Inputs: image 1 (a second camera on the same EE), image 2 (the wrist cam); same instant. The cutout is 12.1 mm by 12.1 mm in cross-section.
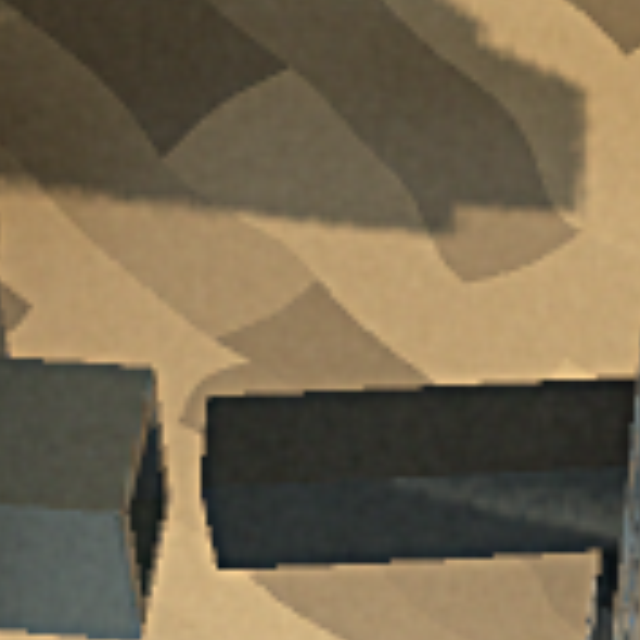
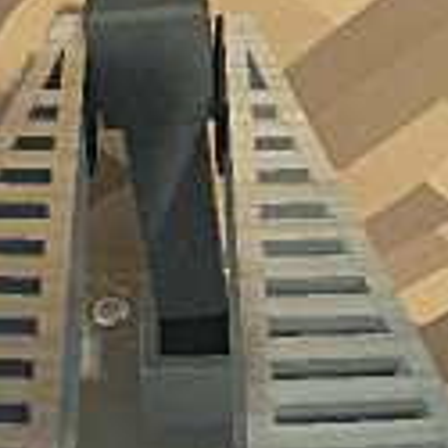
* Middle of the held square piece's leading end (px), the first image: x=211, y=483
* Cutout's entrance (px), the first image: x=147, y=505
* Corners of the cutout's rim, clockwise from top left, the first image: x=153, y=408, x=165, y=500, x=143, y=602, x=128, y=511
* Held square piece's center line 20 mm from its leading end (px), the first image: x=434, y=473
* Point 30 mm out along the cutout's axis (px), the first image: x=486, y=528
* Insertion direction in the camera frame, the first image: [-0.99, -0.07, -0.16]
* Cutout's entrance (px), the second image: x=192, y=325
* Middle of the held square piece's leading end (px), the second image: x=192, y=291
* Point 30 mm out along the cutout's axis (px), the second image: x=185, y=207
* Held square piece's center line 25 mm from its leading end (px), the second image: x=174, y=178
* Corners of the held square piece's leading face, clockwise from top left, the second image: x=159, y=269, x=224, y=264, x=226, y=313, x=158, y=318
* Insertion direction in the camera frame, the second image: [0.05, 0.79, 0.62]
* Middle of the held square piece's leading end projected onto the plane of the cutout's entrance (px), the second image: x=193, y=309
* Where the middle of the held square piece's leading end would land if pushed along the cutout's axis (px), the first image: x=154, y=479
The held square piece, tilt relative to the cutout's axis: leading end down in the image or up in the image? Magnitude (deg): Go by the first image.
6° down
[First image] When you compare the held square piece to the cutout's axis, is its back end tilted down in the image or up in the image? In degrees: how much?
6° up
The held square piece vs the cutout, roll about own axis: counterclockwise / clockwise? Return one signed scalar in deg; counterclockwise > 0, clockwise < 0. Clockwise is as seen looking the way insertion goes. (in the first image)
0
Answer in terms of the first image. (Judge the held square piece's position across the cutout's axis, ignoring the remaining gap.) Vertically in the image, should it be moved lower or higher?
Lower
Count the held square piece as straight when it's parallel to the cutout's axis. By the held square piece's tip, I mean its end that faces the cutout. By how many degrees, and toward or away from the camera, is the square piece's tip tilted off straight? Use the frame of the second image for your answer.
5 degrees, toward the camera.
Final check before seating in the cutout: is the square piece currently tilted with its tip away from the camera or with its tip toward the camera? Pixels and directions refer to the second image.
It is tilted with its tip 5° toward the camera.
